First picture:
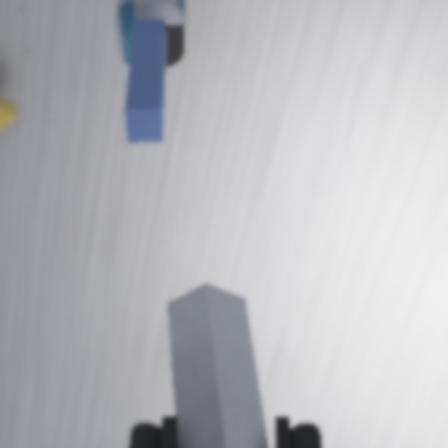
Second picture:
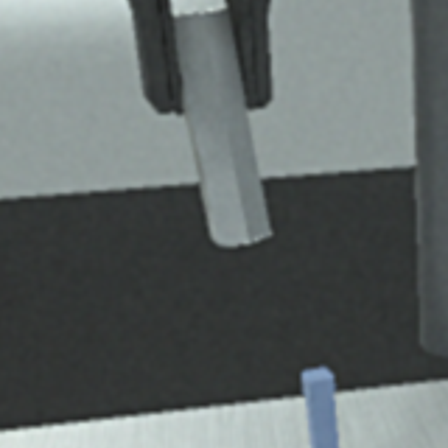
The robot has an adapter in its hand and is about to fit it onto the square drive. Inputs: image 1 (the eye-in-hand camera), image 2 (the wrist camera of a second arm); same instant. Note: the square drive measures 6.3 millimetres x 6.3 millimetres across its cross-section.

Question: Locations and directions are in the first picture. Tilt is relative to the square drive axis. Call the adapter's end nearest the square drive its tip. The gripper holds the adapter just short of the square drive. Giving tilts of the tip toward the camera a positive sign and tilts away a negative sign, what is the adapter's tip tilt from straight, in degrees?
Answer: +3.1°

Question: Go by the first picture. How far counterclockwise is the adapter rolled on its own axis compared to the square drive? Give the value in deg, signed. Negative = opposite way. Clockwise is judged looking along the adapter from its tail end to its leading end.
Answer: 0.0

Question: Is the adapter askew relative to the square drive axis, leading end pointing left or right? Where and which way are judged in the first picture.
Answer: Left

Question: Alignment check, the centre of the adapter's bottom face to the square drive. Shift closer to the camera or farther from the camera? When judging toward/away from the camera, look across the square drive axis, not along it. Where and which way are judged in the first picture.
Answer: Closer

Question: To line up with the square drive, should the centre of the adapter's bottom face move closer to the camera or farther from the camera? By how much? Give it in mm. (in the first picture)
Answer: Closer, 18.3 mm

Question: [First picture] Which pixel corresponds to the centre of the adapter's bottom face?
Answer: (206, 317)

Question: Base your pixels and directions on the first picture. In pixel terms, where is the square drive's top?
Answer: (144, 125)

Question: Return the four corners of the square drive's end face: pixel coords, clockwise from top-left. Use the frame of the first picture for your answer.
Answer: (124, 108), (161, 108), (163, 142), (127, 143)

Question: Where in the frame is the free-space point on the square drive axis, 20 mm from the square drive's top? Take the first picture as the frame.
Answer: (140, 183)

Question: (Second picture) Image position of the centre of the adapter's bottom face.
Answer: (241, 237)

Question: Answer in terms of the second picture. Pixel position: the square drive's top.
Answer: (317, 374)

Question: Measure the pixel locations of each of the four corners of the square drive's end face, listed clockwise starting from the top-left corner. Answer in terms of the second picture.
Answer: (301, 372), (325, 367), (333, 377), (309, 382)

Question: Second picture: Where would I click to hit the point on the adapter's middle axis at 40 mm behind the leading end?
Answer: (202, 48)

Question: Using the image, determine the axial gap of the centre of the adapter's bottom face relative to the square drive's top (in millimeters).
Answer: 30.4 mm

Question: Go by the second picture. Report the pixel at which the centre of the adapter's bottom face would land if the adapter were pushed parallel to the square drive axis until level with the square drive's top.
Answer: (258, 354)

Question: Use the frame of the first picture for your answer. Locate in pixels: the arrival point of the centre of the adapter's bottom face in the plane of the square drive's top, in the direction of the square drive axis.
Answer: (204, 220)

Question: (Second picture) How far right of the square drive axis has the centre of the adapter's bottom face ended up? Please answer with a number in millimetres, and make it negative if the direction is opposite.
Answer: -14.5

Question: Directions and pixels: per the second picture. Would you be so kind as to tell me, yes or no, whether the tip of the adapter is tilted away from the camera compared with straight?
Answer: No
